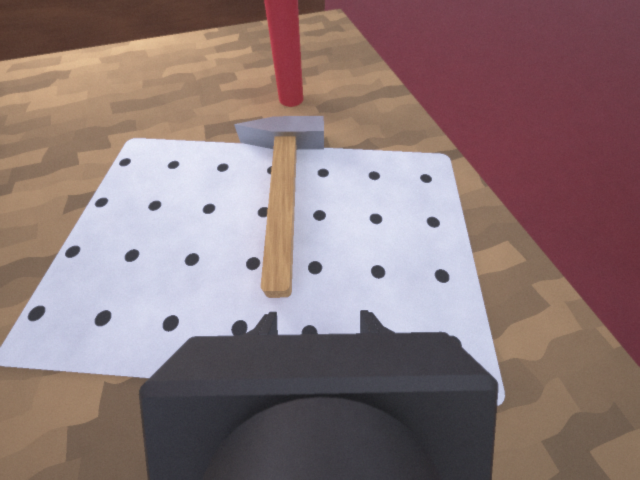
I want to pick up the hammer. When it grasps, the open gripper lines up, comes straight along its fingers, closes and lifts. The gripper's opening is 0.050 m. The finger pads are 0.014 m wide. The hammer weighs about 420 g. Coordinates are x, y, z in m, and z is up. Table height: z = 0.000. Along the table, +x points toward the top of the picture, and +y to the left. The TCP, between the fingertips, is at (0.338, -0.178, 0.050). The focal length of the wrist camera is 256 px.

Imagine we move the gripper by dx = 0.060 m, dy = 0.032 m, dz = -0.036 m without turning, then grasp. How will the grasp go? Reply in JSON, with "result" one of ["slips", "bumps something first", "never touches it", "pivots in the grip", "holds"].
{"result": "pivots in the grip"}

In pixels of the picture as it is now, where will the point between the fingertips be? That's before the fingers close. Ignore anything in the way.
(280, 258)

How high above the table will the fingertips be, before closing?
0.014 m

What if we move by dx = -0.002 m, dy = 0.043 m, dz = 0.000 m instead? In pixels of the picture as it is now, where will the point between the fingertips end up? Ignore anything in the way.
(247, 327)

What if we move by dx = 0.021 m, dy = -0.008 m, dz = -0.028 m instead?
(329, 302)

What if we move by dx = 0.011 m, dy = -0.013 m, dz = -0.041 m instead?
(335, 318)
